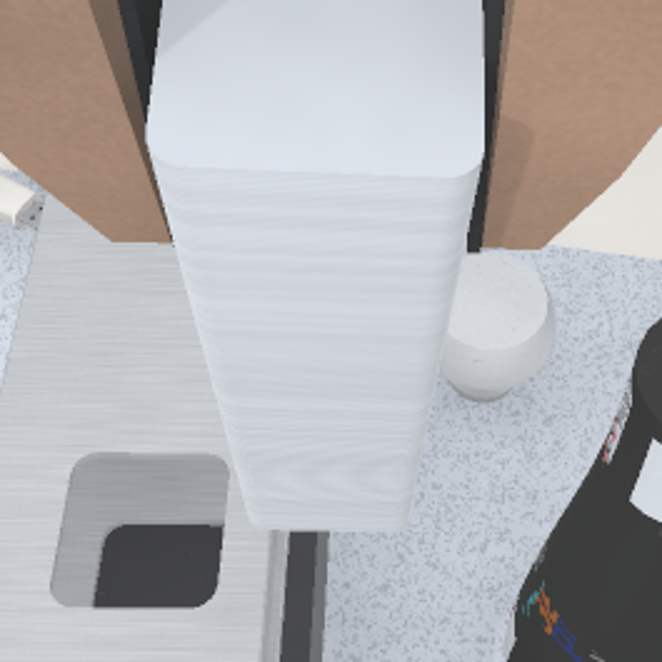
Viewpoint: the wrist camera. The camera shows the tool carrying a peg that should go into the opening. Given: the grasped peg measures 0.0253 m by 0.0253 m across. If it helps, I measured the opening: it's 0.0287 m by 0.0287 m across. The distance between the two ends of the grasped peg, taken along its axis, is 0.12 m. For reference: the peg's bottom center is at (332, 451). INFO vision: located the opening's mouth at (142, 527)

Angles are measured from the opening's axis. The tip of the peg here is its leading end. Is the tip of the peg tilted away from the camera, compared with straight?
Yes
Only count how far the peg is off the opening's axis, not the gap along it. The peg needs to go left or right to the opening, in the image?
Left
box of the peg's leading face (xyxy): [246, 374, 412, 533]
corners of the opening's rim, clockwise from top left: (74, 452), (231, 454), (215, 608), (45, 607)
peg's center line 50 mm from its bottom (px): (329, 342)
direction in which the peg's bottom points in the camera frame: [-0.08, 0.45, 0.89]
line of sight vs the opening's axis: 25°
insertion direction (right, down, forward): [-0.04, 0.60, 0.80]
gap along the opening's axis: 28.7 mm
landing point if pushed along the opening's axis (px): (338, 522)
